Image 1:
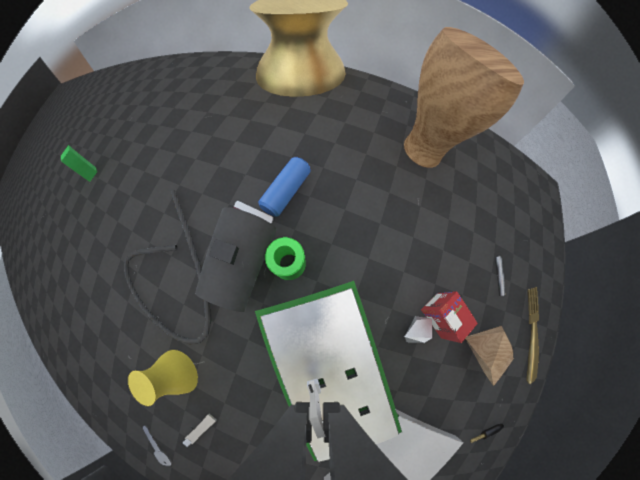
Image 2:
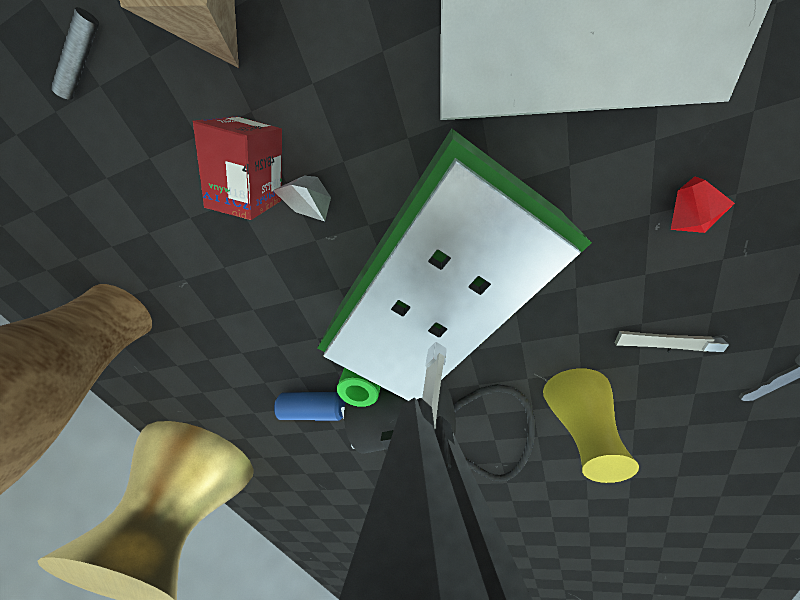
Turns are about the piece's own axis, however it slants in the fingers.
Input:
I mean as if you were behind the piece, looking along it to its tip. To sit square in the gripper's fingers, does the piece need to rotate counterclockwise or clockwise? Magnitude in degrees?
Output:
clockwise, 17.5 degrees

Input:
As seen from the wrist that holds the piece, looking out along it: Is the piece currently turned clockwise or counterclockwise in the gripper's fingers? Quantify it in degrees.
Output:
counterclockwise, 17.5 degrees
